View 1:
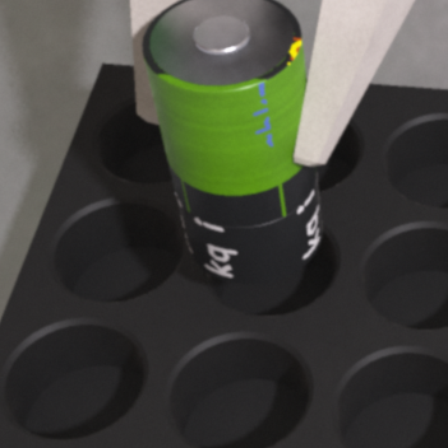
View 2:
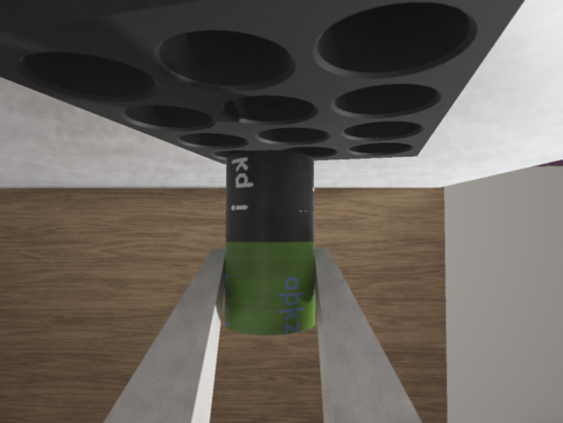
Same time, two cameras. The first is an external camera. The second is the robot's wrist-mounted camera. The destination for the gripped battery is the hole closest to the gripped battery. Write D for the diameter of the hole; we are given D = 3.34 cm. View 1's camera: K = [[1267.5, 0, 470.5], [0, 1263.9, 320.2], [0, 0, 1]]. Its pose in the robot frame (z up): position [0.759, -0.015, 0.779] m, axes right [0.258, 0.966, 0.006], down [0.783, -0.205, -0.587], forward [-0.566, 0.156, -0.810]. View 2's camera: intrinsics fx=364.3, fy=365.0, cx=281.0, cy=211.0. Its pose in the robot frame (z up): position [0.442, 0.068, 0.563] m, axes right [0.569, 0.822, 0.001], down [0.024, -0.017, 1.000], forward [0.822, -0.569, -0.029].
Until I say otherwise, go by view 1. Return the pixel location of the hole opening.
(271, 261)
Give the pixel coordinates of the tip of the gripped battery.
(255, 234)
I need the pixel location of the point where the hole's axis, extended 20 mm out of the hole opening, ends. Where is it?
(261, 210)
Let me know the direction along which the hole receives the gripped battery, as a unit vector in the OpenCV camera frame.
[-0.01, 0.59, 0.81]
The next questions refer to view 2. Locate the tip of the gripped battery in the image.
(270, 159)
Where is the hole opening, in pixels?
(269, 112)
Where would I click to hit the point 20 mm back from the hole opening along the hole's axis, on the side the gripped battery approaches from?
(269, 166)
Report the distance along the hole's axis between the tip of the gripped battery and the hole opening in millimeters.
16.6 mm
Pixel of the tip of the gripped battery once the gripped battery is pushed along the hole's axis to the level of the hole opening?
(270, 116)
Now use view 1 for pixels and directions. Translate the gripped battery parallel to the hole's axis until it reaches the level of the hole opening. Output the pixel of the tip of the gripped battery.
(264, 275)
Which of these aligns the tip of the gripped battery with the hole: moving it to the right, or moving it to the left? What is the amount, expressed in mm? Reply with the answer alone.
right, 2.6 mm
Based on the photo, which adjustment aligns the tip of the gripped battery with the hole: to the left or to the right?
right
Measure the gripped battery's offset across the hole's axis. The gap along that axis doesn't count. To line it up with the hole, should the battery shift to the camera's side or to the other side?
the other side
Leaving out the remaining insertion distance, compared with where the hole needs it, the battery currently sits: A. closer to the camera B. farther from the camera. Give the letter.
A
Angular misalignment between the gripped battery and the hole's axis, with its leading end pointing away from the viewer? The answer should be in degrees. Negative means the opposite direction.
-2
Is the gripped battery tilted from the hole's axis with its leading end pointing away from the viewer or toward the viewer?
toward
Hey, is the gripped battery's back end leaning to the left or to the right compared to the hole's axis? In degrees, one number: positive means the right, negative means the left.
1
